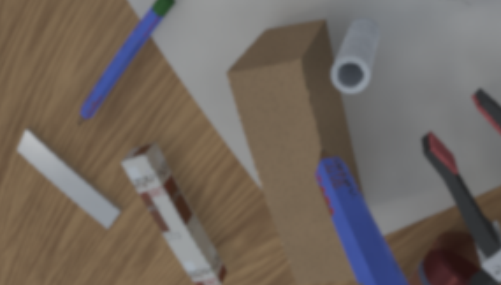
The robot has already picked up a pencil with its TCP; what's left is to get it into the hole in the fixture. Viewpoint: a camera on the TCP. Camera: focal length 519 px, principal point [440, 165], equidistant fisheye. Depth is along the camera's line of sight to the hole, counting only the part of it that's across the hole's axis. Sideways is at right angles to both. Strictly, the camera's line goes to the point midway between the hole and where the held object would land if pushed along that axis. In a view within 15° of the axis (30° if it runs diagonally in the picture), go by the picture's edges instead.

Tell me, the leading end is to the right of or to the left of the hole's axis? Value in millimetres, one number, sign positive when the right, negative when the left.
-1.5
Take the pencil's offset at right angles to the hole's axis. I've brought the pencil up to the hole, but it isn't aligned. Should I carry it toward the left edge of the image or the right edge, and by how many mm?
The right edge, 1.5 mm
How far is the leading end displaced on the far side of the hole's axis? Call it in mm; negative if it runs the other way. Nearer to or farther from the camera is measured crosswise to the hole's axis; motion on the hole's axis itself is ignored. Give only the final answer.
0.8
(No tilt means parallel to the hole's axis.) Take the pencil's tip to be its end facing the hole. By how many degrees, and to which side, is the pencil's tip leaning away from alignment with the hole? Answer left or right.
19 degrees, left
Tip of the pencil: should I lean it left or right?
Right.
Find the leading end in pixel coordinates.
[322, 150]
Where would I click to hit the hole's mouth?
[350, 75]
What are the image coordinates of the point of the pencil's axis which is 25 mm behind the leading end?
[341, 192]
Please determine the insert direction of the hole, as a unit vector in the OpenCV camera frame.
[-0.05, -0.51, 0.86]
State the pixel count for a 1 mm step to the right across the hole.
2.3
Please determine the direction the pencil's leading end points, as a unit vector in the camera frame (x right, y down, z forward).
[-0.39, -0.48, 0.78]
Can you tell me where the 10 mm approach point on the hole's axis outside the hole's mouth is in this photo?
[347, 83]
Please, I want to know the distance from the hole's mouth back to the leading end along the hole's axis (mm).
65.3
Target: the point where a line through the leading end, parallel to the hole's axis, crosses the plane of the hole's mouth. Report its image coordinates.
[346, 75]
